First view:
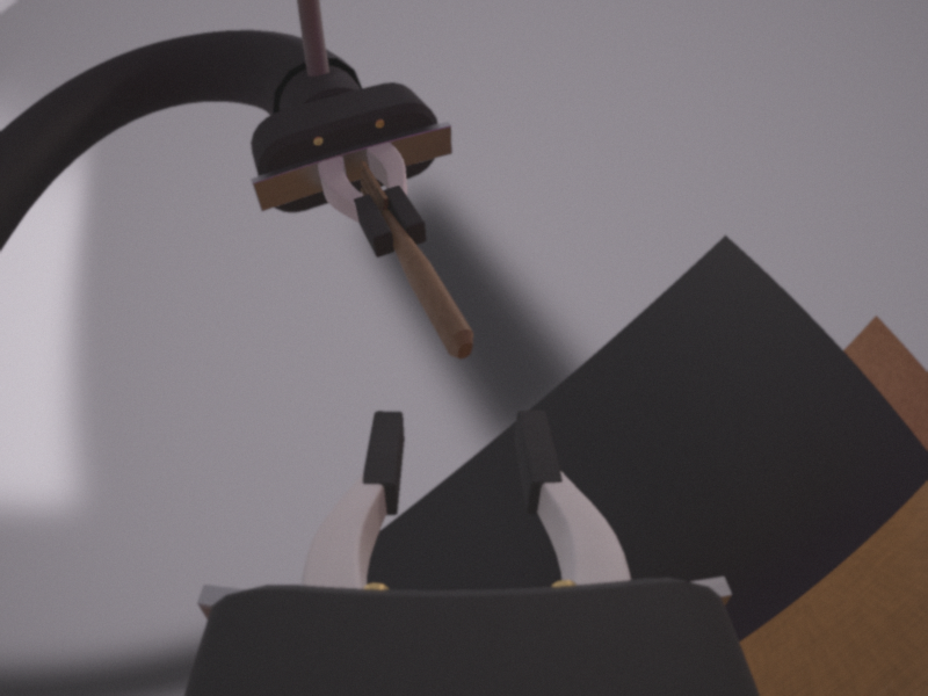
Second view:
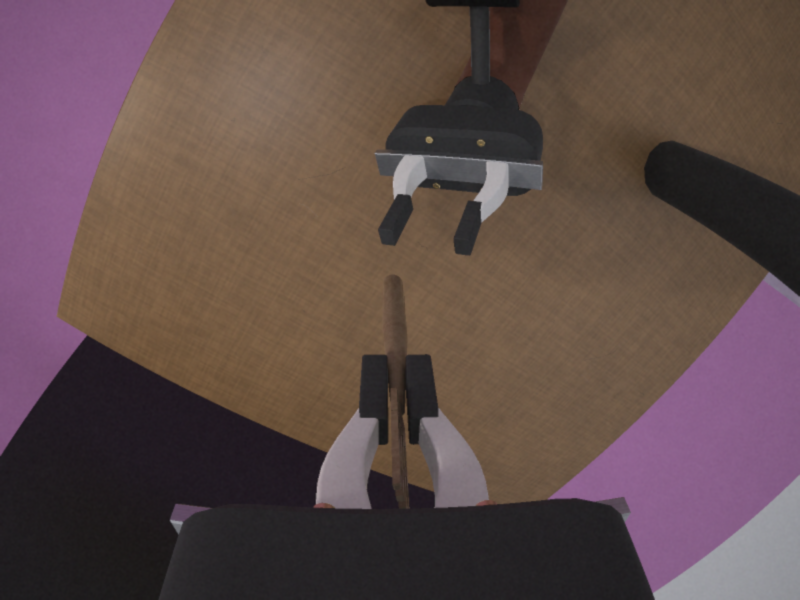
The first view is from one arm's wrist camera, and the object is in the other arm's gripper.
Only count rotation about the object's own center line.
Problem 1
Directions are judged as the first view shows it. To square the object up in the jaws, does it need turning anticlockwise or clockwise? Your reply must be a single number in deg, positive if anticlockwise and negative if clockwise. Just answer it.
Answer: 9

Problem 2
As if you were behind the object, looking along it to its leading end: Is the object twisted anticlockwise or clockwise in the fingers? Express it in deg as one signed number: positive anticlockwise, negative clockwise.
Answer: 9

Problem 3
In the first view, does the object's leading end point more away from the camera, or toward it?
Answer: toward

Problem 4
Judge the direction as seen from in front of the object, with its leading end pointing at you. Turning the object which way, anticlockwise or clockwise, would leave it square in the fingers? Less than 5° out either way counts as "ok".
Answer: anticlockwise
